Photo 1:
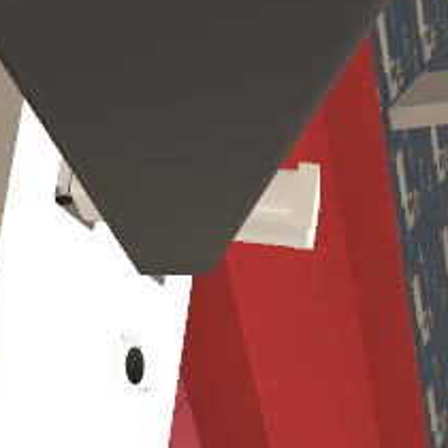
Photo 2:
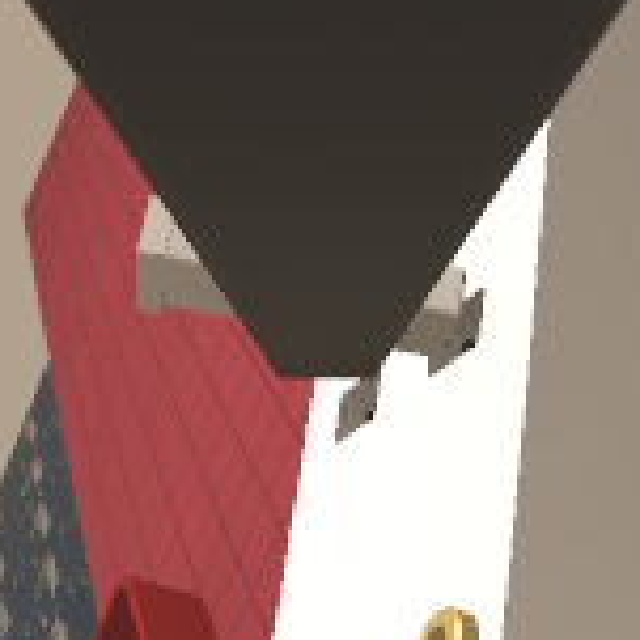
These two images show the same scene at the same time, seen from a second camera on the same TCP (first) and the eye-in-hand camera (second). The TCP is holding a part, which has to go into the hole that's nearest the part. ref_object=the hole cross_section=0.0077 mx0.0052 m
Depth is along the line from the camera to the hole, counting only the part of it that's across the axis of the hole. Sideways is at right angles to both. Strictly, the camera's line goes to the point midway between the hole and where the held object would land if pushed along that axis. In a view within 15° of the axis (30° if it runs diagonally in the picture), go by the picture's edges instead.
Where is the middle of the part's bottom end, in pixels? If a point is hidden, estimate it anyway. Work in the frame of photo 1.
(78, 185)
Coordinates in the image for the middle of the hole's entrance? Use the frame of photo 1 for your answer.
(78, 193)
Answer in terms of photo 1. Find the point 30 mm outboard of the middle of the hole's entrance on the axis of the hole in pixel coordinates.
(358, 166)
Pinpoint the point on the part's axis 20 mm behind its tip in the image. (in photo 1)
(275, 204)
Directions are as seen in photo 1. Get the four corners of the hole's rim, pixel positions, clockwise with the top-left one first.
(61, 152), (101, 187), (93, 233), (53, 201)
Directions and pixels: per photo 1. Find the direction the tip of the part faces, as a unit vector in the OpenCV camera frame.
[-0.98, -0.13, 0.15]
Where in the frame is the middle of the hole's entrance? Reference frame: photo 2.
(455, 333)
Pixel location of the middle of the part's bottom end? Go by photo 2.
(455, 315)
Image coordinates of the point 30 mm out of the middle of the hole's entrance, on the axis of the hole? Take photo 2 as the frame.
(92, 191)
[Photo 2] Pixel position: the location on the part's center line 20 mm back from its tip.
(194, 263)
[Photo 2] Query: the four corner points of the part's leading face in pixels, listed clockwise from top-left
(468, 266), (461, 317), (442, 362), (449, 313)
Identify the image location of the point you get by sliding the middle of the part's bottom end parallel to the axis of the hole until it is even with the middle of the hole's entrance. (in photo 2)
(469, 321)
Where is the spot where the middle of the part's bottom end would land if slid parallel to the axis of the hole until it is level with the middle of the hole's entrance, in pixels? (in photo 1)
(67, 187)
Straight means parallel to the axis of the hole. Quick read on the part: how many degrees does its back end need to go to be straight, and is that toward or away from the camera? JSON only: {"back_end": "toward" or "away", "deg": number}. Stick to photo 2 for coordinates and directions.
{"back_end": "toward", "deg": 18}
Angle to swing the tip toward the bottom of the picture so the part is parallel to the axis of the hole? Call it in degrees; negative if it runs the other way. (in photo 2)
10
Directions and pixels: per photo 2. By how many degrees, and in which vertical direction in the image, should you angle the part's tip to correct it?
10° down
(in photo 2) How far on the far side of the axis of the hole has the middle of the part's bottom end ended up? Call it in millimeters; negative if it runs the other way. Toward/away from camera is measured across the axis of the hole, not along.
-1.5
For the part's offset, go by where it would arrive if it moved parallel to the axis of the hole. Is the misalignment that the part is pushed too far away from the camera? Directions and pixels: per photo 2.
No
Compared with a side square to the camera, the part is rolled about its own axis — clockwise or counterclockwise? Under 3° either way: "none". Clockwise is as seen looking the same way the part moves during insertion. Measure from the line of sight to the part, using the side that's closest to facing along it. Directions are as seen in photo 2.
Counterclockwise
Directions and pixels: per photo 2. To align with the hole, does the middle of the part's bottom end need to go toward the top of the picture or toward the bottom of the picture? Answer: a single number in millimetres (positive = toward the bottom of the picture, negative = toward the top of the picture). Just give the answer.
1.3
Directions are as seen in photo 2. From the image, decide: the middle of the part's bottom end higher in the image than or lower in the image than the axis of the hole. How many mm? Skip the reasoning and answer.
Higher, 1.3 mm
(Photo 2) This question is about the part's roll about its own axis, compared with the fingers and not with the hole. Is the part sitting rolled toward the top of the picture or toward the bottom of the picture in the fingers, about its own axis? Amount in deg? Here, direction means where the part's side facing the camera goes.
Up, 3°
